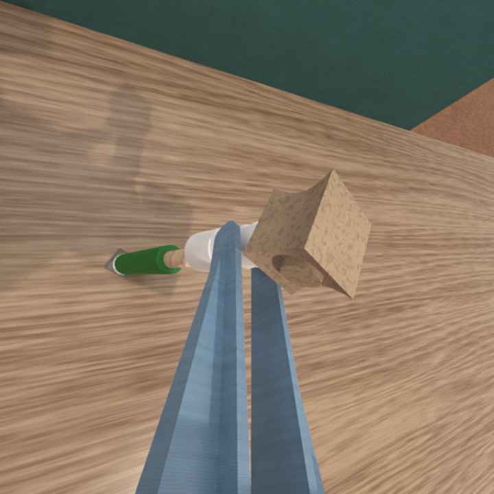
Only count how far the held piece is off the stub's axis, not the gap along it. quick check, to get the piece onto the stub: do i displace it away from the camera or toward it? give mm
away from the camera, 1 mm
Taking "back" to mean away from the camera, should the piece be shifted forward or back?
back
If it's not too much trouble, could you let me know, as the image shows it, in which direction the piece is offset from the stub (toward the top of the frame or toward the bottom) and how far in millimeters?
Toward the top of the frame, 2 mm
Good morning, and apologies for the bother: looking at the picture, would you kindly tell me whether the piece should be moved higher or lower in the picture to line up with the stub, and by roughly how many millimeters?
Lower, by 2 mm
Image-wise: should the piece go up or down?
Down
